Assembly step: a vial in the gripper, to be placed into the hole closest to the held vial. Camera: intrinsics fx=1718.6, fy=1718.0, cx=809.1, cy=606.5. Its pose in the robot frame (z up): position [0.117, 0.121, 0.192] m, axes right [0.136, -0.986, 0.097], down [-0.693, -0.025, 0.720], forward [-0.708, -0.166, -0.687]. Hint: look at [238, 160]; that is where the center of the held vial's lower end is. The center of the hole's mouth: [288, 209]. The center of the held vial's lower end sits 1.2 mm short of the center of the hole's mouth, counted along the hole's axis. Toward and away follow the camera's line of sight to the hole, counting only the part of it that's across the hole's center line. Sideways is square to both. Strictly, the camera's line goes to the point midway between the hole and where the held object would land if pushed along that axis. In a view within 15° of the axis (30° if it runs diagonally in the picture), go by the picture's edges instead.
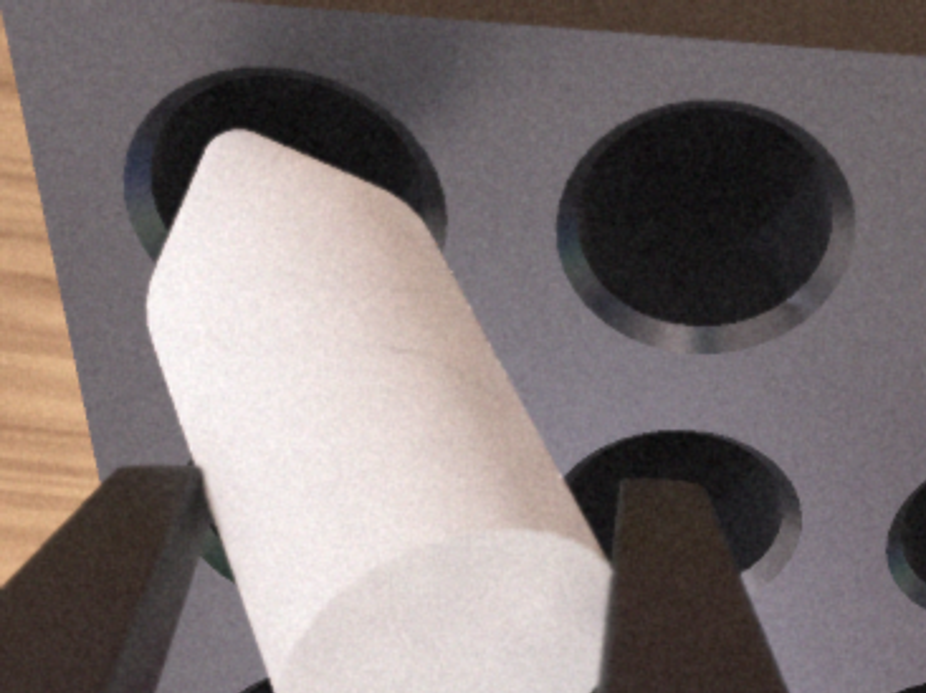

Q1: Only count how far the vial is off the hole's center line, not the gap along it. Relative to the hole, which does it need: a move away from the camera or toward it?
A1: away
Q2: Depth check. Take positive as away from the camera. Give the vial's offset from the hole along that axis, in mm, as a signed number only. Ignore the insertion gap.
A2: -4.6
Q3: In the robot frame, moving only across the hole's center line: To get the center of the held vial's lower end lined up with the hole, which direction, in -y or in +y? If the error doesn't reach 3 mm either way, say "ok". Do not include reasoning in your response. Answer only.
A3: -y
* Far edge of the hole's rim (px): [264, 313]
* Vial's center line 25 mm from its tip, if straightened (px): [197, 327]
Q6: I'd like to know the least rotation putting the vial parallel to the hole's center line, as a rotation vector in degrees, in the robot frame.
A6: [-20, 0, 0]
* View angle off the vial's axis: 34 degrees
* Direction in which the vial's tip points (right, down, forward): [-0.43, -0.69, 0.58]
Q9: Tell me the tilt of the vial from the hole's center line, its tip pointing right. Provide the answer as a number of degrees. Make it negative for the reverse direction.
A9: -20
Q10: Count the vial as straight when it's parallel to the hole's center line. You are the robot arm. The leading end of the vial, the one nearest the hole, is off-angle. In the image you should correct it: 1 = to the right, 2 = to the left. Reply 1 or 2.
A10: 1
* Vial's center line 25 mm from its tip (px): [310, 323]
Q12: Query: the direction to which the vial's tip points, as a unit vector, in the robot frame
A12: [0.01, 0.35, -0.94]
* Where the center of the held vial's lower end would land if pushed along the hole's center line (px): [239, 152]
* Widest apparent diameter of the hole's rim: 285 px
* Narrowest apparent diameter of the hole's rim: 223 px
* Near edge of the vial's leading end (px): [243, 130]
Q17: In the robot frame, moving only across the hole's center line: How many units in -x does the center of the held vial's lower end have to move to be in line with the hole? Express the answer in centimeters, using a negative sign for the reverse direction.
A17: +0.57
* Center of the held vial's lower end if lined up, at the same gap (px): [287, 216]
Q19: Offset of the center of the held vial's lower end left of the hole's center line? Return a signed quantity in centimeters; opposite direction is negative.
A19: +0.52
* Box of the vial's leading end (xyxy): [203, 130, 272, 189]
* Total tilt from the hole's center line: 20 degrees
